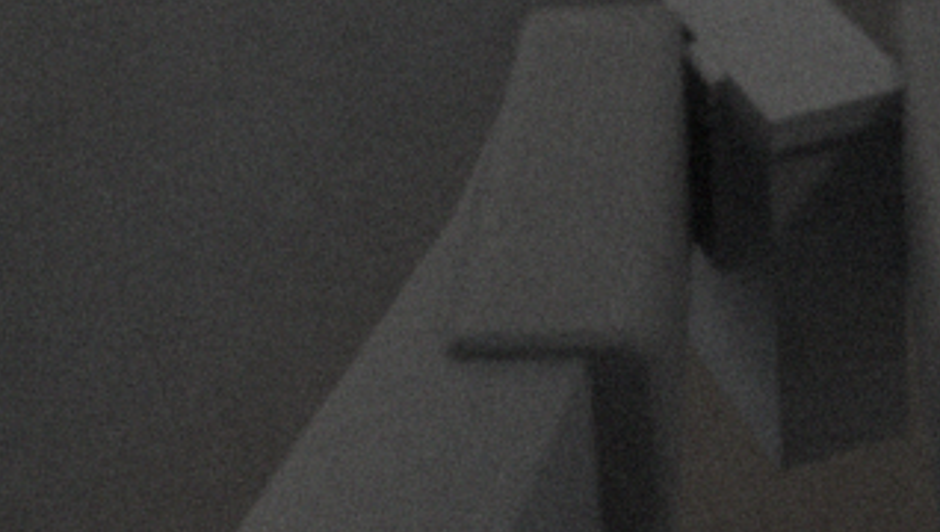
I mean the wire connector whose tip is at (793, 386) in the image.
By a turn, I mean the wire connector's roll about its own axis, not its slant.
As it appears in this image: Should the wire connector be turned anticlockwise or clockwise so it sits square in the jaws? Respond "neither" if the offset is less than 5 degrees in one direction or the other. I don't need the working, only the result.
clockwise
